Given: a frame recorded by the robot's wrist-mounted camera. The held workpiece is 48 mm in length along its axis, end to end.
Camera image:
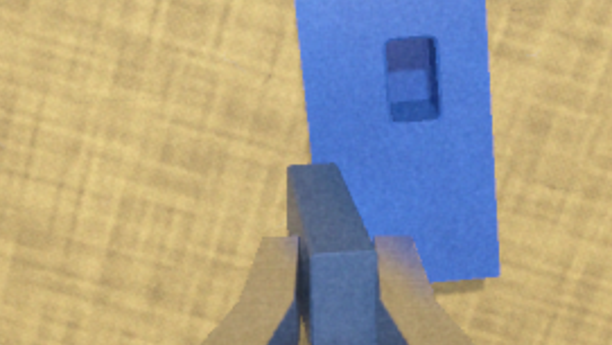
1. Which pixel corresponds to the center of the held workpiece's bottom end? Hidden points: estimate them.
(312, 207)
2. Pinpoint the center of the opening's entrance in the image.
(413, 81)
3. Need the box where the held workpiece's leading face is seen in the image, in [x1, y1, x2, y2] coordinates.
[287, 163, 336, 251]
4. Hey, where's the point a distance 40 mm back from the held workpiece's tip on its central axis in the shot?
(337, 288)
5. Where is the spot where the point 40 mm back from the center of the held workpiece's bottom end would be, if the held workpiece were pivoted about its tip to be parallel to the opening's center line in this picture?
(305, 292)
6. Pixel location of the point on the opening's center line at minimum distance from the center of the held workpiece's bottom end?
(427, 123)
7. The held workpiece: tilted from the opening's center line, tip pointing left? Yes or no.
yes
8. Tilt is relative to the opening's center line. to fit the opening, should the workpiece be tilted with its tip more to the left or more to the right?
right
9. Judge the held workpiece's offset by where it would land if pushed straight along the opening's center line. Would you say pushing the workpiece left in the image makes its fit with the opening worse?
Yes
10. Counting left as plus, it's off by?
26.6 mm
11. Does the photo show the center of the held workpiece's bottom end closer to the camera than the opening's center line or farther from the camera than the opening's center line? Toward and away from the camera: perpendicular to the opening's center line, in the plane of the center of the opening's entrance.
farther
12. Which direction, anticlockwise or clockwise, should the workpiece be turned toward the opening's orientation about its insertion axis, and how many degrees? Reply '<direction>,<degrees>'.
anticlockwise,5
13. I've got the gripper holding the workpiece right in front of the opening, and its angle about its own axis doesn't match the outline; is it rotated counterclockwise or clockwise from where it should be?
It's rotated 5° clockwise from where it should be.
